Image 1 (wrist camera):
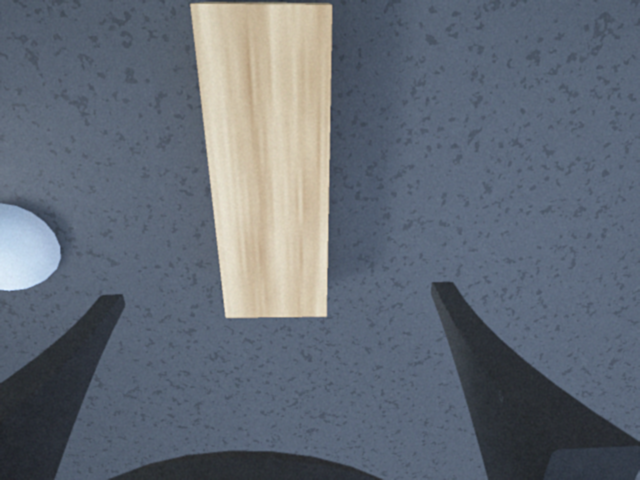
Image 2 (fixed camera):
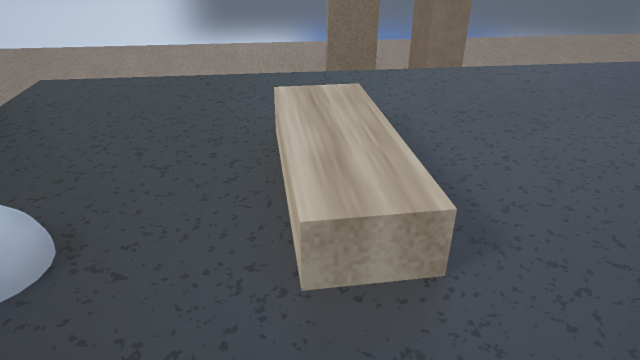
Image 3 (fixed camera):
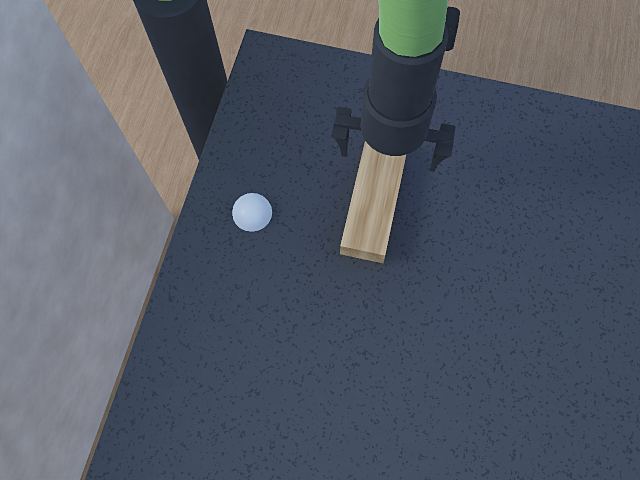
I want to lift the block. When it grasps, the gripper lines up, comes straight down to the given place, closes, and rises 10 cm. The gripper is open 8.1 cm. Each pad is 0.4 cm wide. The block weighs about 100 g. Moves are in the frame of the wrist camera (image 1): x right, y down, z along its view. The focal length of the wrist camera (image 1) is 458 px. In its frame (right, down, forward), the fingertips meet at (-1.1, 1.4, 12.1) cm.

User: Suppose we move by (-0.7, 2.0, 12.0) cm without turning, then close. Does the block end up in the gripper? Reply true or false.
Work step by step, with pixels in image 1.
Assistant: Open fingertips: (208, 308) and (362, 302)
Their height above the table: 0.8 cm
Way in: clear.
Between the pads: nothing. They close 0.4 cm to the side of it.
Answer: false
